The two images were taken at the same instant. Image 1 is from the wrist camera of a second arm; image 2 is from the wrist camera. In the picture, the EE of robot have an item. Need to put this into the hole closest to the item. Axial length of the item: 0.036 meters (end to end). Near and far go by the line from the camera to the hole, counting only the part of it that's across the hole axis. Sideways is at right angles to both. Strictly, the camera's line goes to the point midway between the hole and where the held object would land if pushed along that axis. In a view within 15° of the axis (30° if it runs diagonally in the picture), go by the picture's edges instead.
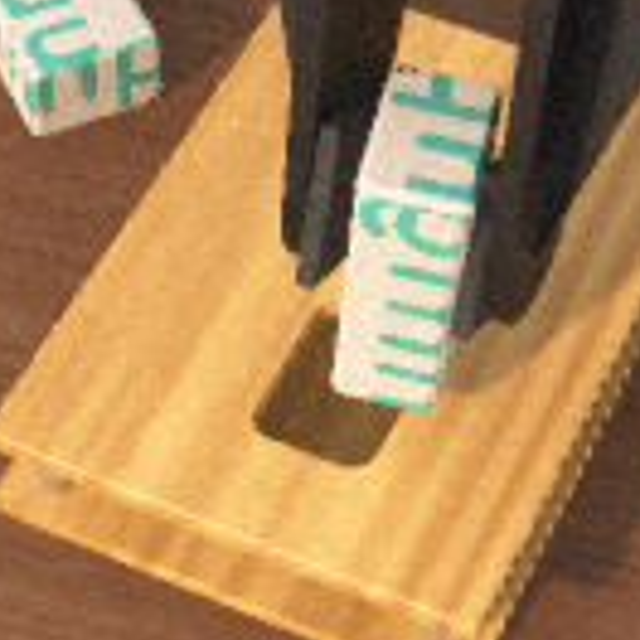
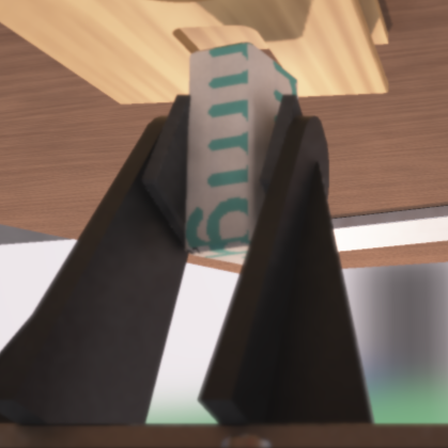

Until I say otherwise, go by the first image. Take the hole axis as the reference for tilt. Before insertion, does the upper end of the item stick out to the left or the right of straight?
right
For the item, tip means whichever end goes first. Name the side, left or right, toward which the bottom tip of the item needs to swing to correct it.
right
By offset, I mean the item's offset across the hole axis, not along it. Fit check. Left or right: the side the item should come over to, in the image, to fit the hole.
Left
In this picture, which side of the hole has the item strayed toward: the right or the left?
It has strayed toward the right.
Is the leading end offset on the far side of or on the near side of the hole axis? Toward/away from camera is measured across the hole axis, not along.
far side
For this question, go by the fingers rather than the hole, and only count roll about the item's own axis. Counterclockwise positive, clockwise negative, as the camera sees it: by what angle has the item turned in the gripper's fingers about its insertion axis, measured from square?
11.1°
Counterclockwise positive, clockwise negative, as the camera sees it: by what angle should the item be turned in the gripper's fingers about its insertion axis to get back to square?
-11.1°
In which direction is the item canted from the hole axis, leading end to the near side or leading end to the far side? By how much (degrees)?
far side, 1.2°
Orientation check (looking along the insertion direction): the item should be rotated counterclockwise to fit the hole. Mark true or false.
False
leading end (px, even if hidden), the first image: (399, 342)
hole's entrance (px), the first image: (344, 383)
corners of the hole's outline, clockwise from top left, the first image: (323, 295), (442, 338), (365, 476), (243, 428)
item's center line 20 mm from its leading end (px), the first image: (417, 230)
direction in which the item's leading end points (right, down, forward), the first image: [0.02, 0.62, 0.78]
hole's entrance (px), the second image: (231, 52)
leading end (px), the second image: (246, 65)
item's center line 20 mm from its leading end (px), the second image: (247, 168)
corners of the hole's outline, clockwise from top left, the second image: (165, 28), (252, 24), (287, 73), (213, 76)
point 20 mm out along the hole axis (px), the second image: (225, 151)
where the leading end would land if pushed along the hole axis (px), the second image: (248, 41)
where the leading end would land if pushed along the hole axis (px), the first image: (397, 369)
